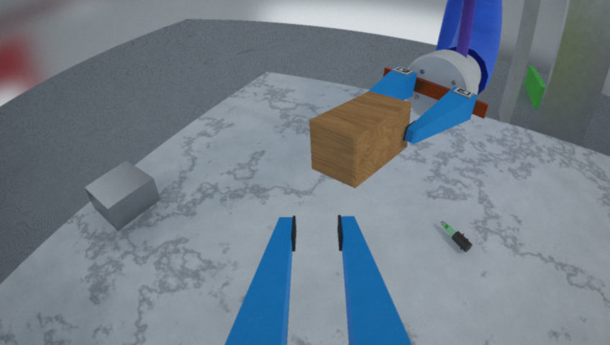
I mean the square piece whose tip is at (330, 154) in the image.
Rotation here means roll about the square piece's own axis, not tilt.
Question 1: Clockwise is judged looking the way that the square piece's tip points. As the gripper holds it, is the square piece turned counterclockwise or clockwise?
Clockwise
